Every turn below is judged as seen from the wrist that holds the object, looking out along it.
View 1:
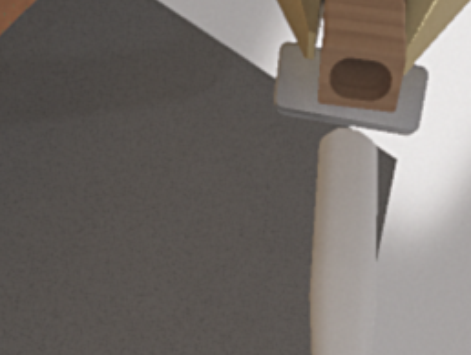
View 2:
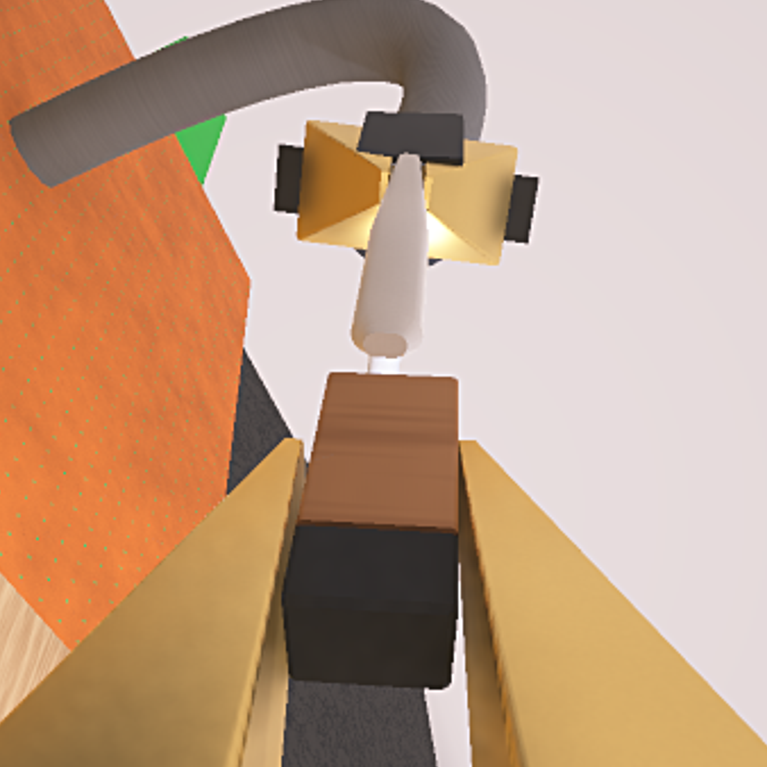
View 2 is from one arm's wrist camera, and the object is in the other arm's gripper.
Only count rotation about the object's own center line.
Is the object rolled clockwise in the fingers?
Yes
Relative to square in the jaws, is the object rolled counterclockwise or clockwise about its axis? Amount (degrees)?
5 deg clockwise
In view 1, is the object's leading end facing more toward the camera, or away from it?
Away
